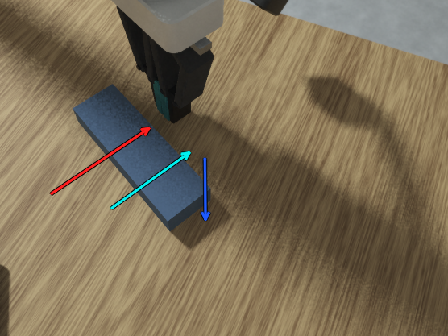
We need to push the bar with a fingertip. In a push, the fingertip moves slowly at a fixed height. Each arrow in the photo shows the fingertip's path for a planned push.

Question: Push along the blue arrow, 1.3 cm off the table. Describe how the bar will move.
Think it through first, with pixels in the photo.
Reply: The push goes from (204, 158) to (205, 219).
In the photo, it goes mostly down.
The center of mass is at (139, 152).
The push's line passes right of the center of mass.
Pushing down, right of the center of mass, turns it clockwise.
Answer: It slides, and turns clockwise by about 15° (seen from above).
